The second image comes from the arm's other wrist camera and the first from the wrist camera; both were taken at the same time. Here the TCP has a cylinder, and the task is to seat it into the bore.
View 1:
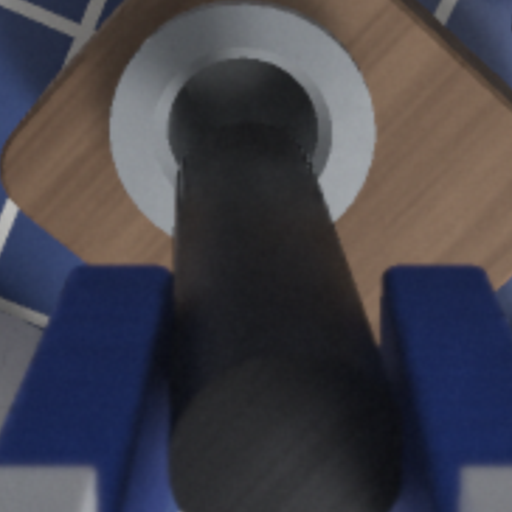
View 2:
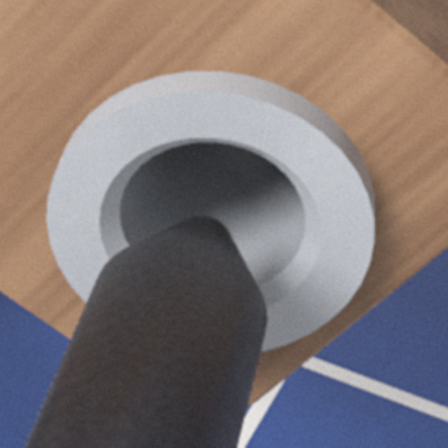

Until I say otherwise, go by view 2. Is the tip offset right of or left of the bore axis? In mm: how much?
left, 0.5 mm

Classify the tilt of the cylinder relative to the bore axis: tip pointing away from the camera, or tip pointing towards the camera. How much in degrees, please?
towards, 2°

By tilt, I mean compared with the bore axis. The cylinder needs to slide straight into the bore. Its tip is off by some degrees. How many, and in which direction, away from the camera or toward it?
2 degrees, toward the camera.

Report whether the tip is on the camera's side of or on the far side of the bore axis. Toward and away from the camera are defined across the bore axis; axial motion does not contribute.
camera's side

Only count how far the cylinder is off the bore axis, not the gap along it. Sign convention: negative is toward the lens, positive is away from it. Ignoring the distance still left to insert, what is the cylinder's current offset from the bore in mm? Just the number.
-2.6
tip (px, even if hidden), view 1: (241, 162)
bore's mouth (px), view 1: (242, 134)
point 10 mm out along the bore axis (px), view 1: (240, 157)
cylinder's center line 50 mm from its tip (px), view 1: (267, 324)
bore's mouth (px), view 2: (210, 230)
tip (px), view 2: (204, 238)
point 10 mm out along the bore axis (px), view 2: (198, 288)
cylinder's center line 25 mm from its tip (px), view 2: (146, 409)
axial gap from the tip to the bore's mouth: 4.7 mm
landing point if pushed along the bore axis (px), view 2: (209, 212)
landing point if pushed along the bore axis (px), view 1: (242, 151)

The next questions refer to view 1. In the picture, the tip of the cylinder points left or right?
left

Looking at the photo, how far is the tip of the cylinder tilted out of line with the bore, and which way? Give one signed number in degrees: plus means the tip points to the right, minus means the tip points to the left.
-5°
